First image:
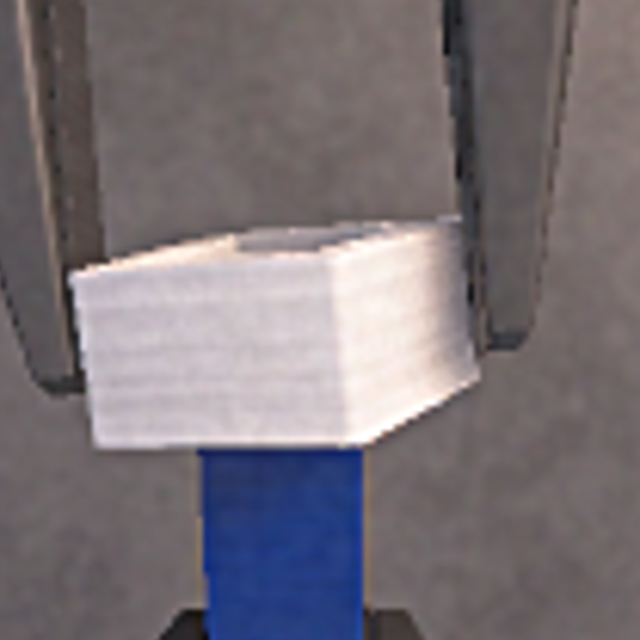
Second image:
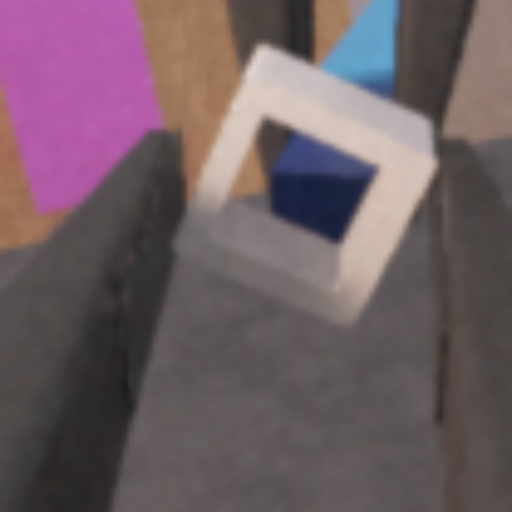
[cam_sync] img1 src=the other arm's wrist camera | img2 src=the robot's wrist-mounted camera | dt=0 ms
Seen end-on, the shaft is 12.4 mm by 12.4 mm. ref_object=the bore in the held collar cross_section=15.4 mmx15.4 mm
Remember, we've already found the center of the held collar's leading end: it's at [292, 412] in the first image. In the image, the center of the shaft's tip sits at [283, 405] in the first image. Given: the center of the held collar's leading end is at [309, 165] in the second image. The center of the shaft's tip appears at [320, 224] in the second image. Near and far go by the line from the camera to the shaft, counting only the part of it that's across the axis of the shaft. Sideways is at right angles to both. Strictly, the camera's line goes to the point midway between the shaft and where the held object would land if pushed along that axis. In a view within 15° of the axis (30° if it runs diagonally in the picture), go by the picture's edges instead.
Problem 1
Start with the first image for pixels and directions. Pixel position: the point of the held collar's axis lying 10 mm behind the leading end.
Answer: [277, 280]
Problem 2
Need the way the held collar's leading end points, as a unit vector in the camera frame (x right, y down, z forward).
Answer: [0.09, 0.92, 0.38]
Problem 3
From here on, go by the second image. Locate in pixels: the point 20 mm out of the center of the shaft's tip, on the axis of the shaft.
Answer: [291, 287]
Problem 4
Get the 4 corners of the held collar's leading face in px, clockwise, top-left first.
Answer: [260, 42], [434, 122], [354, 279], [188, 206]
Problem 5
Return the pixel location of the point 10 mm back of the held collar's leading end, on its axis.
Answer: [302, 196]
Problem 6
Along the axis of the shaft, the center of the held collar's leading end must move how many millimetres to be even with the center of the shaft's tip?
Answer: 1.5 mm
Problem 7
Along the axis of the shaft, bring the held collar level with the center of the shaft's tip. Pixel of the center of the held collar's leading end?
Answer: [311, 161]
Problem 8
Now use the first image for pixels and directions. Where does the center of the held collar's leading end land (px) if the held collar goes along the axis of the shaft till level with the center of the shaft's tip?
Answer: [292, 432]
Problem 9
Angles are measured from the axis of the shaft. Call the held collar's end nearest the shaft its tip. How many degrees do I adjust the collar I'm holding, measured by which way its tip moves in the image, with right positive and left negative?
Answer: -5°
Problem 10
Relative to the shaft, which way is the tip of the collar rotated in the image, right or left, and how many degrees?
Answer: Right, 5 degrees
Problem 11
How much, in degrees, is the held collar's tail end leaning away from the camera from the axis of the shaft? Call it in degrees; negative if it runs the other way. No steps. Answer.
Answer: 4
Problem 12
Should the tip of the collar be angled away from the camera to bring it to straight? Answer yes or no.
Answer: yes
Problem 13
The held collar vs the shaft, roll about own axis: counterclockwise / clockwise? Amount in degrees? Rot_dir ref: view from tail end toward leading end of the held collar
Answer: clockwise, 24°
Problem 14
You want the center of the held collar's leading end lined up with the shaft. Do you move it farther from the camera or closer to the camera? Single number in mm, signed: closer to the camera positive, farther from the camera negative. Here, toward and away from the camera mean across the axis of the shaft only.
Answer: -7.7
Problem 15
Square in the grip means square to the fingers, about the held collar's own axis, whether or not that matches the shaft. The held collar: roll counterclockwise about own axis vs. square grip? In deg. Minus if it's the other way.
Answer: -24
